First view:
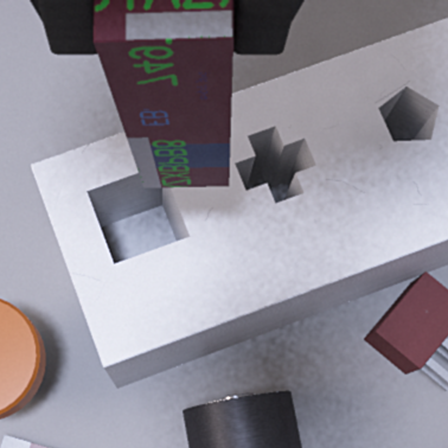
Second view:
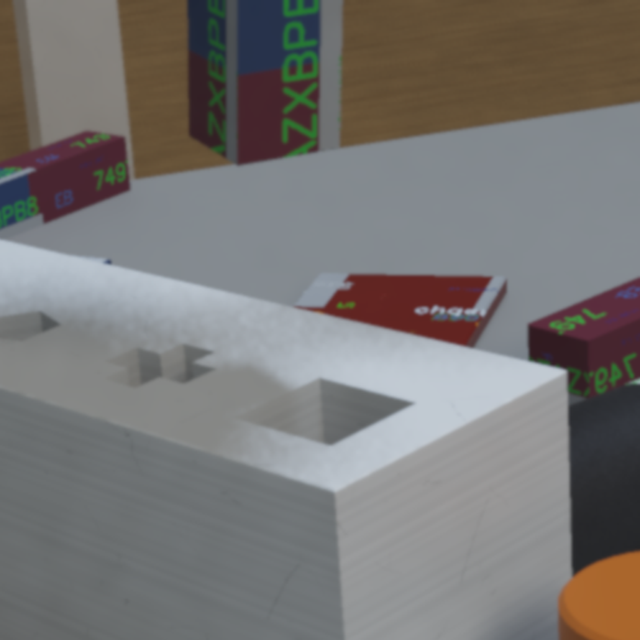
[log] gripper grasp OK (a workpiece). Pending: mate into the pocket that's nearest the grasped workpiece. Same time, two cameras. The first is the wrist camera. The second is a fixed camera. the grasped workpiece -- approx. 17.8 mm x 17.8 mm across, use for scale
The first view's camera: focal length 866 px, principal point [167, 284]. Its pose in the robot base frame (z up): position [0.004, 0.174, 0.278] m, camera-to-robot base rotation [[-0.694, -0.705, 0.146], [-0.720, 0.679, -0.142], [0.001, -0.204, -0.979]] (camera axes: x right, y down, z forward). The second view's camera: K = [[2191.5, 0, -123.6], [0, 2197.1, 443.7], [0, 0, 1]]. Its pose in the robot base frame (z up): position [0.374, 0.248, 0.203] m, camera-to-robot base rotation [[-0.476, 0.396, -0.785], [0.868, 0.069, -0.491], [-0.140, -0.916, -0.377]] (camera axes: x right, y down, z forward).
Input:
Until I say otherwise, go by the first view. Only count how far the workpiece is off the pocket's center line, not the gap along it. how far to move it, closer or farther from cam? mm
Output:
closer, 1.7 mm
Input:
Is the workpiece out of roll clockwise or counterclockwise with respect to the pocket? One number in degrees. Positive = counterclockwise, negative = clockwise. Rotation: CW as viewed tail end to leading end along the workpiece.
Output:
-21
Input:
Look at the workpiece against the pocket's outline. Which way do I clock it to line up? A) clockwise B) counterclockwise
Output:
B
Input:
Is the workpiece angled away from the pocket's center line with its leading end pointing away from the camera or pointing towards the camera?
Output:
Away
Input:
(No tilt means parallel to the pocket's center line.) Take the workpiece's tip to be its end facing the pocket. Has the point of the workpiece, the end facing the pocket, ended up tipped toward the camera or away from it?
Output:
Away from it
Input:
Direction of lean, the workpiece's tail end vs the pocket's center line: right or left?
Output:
Left
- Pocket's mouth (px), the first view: [138, 213]
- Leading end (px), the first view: [186, 146]
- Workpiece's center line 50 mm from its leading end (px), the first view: [172, 46]
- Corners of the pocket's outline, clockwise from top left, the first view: [86, 191], [161, 164], [190, 236], [113, 264]
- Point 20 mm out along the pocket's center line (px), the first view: [135, 189]
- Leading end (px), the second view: [263, 142]
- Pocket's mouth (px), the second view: [325, 410]
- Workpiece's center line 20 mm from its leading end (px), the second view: [263, 19]
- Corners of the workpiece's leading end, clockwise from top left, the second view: [188, 136], [287, 120], [339, 148], [237, 166]
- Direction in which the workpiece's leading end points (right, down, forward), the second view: [0.07, 0.90, 0.42]
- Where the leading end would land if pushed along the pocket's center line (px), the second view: [281, 392]
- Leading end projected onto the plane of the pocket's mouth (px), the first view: [182, 206]
